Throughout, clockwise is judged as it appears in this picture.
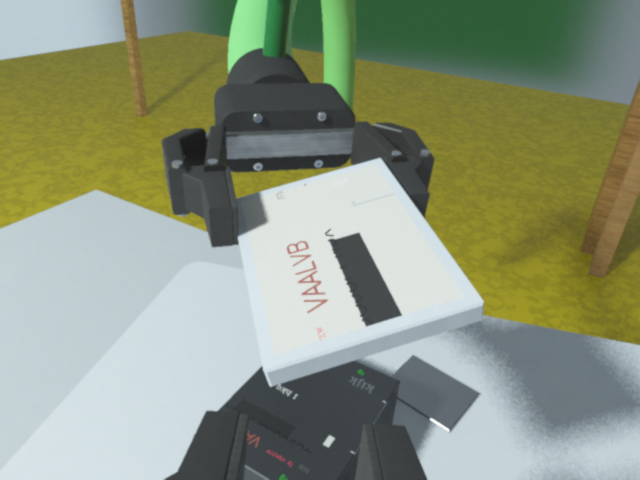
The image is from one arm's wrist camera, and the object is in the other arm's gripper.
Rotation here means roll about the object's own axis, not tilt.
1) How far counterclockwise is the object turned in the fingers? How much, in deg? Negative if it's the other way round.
14
